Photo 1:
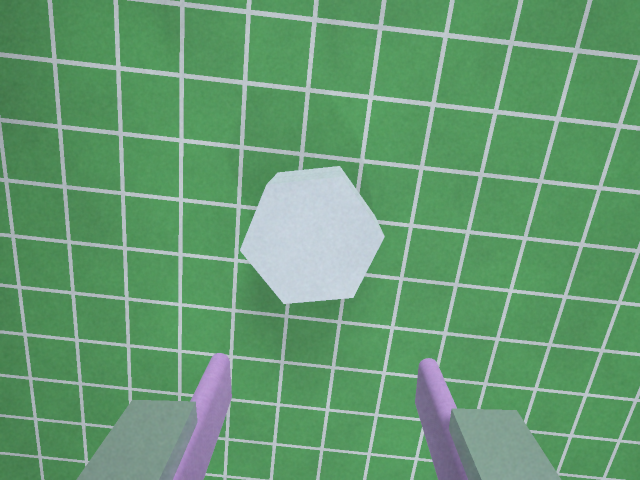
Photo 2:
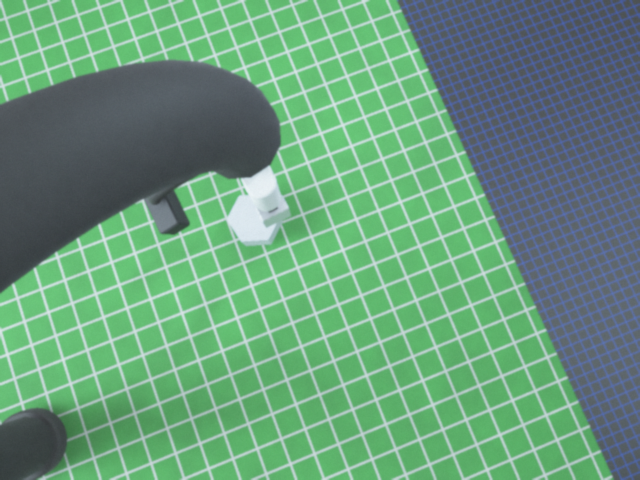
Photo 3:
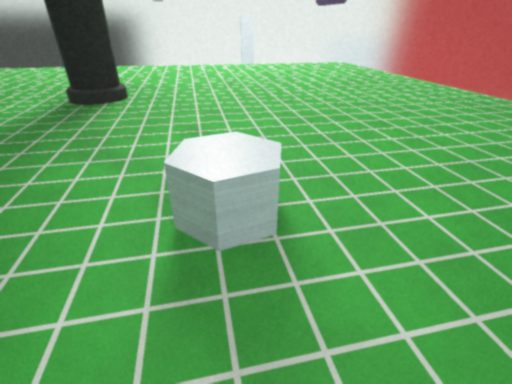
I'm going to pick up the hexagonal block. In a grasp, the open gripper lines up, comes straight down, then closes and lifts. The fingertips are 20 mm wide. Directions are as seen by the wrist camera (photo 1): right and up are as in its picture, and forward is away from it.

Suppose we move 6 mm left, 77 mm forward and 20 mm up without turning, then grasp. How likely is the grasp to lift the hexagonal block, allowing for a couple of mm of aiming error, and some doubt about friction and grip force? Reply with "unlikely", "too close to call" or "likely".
too close to call

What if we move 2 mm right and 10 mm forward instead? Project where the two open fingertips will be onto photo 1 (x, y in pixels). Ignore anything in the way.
(242, 368) and (414, 372)

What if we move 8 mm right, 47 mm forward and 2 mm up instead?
(271, 337) and (409, 341)

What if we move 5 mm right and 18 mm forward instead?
(255, 360) and (417, 365)

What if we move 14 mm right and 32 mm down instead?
(273, 469) and (457, 474)

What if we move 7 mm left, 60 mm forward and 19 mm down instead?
(244, 373) and (372, 376)

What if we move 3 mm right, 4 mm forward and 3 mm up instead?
(242, 363) and (421, 368)

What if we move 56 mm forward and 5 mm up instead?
(257, 327) and (387, 330)
